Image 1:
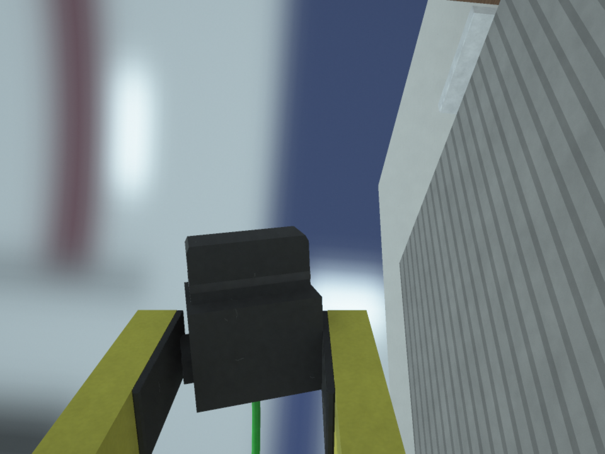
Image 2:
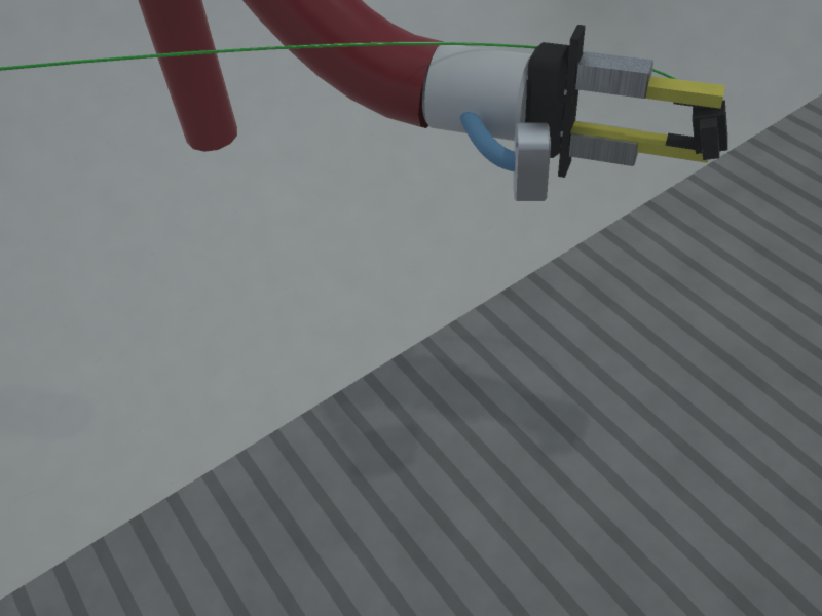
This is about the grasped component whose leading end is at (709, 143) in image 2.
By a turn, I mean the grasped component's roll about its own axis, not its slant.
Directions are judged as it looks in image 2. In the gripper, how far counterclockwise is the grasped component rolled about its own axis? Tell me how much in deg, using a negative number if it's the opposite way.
+15
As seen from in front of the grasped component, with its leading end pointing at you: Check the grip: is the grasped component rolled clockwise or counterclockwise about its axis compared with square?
counterclockwise
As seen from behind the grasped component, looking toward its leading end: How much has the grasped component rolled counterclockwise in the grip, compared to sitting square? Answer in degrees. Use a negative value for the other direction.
-15
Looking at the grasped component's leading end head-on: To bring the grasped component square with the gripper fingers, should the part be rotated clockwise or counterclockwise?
clockwise
